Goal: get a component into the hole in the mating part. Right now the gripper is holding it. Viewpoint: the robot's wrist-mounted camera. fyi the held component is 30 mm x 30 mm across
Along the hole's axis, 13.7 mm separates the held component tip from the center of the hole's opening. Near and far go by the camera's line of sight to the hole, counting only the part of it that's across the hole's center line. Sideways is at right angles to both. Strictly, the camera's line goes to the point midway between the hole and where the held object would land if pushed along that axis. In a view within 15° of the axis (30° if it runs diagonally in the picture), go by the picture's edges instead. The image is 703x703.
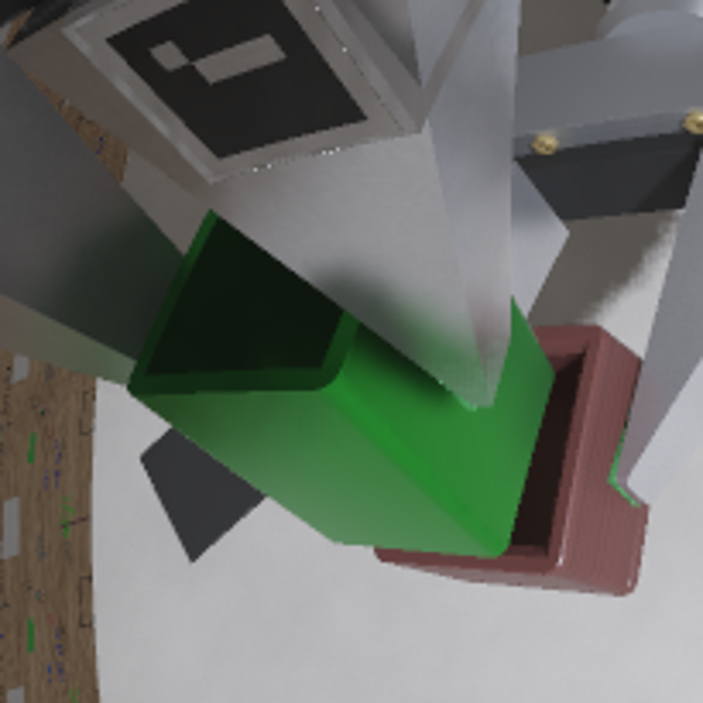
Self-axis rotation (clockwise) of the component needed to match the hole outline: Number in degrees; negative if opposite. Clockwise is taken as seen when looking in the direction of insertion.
2

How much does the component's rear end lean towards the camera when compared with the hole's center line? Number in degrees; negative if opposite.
9

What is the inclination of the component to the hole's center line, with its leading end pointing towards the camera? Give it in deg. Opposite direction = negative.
-9

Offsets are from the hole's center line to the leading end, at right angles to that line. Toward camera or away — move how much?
5.3 mm away from the camera.

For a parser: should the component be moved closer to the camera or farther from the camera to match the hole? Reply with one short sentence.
It should be moved farther from the camera.

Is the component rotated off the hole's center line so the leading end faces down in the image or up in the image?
Down

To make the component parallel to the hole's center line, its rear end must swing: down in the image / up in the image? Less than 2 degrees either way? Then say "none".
Down

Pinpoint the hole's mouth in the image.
(478, 444)

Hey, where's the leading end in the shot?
(437, 451)

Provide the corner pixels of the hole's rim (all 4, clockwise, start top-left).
(428, 358), (577, 348), (539, 544), (392, 535)

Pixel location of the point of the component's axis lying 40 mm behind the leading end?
(296, 294)

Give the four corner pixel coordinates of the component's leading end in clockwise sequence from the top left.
(383, 361), (558, 363), (504, 559), (324, 542)

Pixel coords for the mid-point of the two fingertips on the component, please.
(369, 381)

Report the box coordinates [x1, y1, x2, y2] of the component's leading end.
[324, 361, 558, 559]

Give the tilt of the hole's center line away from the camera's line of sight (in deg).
42 degrees

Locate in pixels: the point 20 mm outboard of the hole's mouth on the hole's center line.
(395, 407)

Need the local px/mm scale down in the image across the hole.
6.4

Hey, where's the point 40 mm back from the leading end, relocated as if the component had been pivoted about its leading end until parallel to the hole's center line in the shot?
(221, 365)

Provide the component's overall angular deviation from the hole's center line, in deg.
17 degrees
